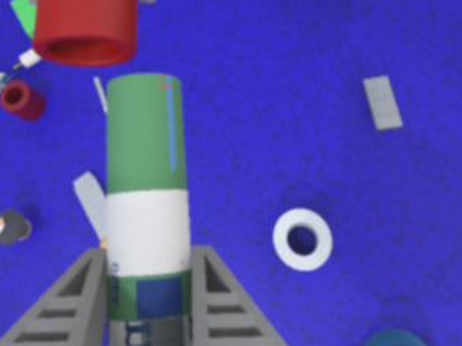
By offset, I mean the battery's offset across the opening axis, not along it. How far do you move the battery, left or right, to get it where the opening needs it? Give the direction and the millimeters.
15 mm left
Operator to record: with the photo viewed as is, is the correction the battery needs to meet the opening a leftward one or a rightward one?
Leftward
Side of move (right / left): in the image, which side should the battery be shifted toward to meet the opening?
Left
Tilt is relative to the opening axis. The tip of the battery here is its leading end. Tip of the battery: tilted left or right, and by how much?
Left by 2°
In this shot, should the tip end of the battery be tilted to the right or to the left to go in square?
It should be tilted to the right.
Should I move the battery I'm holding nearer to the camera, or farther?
I should move it farther.
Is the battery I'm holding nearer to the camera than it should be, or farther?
It's nearer than it should be.
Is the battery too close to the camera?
Yes.
